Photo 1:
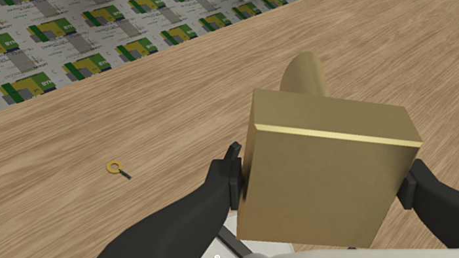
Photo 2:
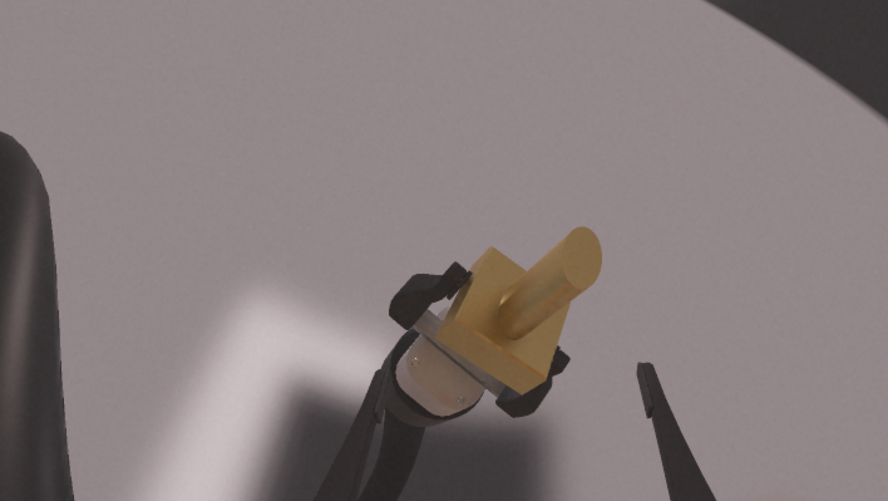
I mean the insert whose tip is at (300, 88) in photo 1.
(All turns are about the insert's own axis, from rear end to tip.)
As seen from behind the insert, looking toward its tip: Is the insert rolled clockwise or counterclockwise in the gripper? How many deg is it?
clockwise, 9°
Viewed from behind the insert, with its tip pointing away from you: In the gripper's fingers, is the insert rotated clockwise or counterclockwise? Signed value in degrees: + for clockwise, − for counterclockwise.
9
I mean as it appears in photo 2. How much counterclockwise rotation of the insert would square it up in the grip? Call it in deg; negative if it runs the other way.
-9
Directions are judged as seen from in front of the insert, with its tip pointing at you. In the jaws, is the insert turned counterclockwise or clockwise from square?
counterclockwise
